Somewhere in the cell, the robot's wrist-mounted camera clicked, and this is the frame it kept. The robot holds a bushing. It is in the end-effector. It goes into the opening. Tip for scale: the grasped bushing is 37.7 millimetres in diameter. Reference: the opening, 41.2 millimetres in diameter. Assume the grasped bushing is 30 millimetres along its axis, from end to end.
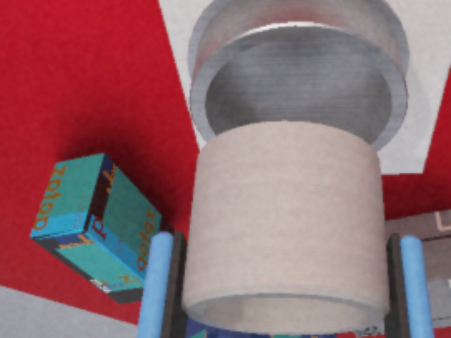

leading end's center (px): (288, 169)
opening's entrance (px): (298, 113)
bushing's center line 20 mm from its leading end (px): (286, 263)
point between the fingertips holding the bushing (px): (286, 246)
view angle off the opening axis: 46 degrees
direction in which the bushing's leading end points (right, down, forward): [0.02, -0.88, 0.47]
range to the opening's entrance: 11.8 cm
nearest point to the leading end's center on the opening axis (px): (298, 163)
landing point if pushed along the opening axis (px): (288, 119)
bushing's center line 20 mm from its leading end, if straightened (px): (288, 255)

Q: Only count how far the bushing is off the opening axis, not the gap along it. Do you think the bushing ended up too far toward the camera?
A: No

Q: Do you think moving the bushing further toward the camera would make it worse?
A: No

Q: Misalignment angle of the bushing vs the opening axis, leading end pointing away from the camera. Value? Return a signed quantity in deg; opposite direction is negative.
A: -10
